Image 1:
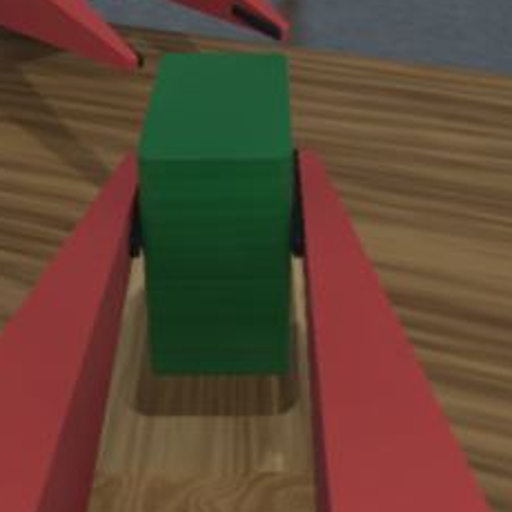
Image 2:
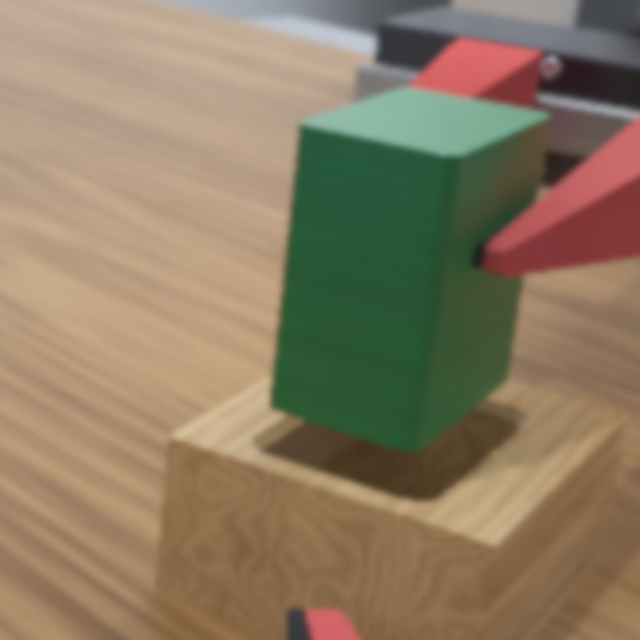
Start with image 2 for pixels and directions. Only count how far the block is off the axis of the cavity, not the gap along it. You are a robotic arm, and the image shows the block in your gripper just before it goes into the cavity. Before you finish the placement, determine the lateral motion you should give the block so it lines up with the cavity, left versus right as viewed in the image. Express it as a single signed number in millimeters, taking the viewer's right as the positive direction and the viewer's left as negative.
+1.8 mm
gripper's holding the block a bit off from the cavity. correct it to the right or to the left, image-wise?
to the right
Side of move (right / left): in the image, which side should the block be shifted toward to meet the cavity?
Right
